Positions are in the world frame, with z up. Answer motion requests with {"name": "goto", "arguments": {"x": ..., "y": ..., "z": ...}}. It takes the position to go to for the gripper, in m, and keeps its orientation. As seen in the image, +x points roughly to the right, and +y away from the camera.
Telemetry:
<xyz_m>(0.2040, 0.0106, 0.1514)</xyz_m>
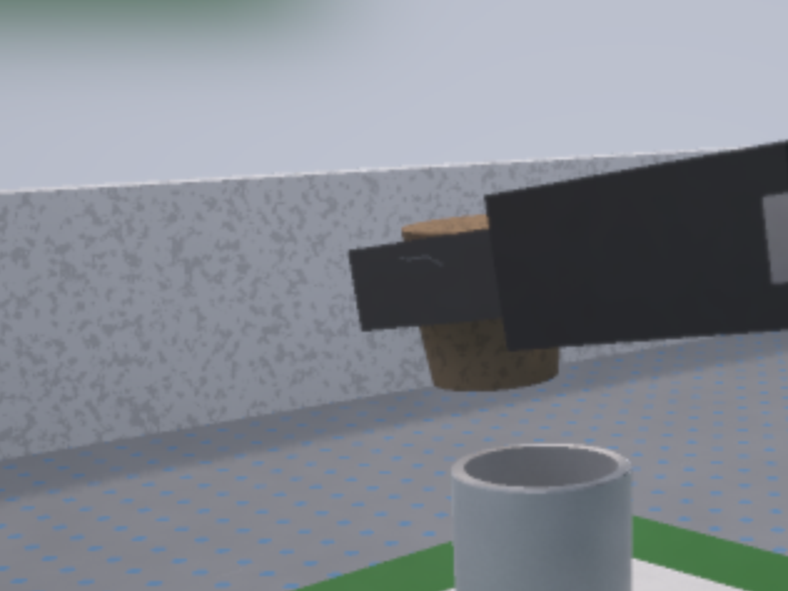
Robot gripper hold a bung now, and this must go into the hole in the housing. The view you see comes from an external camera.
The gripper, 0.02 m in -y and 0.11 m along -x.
{"name": "goto", "arguments": {"x": 0.0940, "y": -0.0094, "z": 0.1514}}
